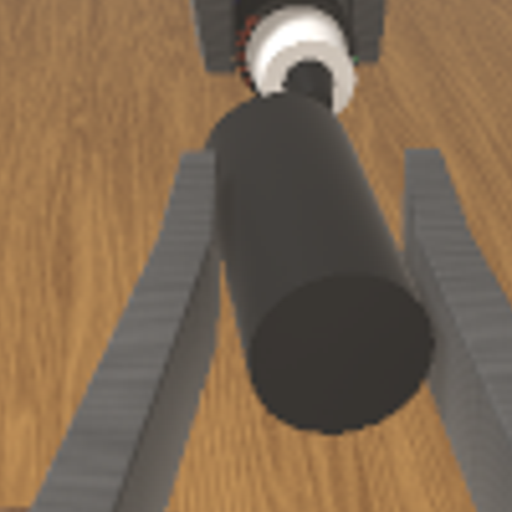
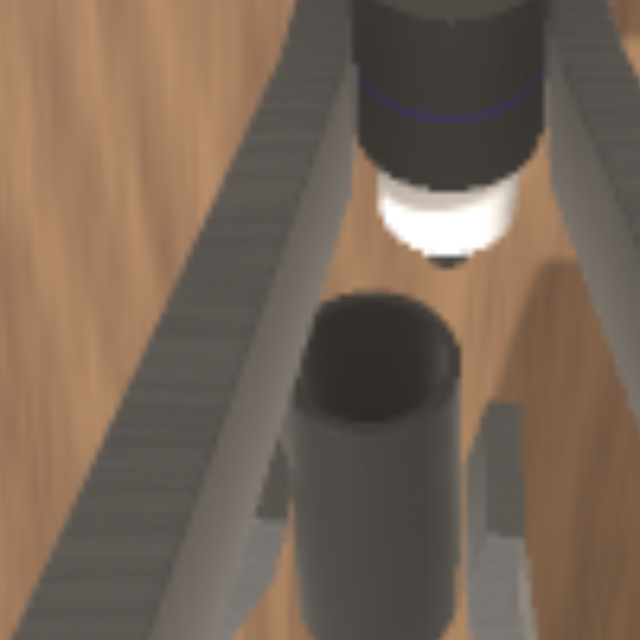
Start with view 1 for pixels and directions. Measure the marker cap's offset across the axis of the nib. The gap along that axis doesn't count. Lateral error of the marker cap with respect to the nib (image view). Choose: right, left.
Left
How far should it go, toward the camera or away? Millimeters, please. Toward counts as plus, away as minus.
-3.0 mm
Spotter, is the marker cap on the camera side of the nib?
Yes
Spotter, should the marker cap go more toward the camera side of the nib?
No
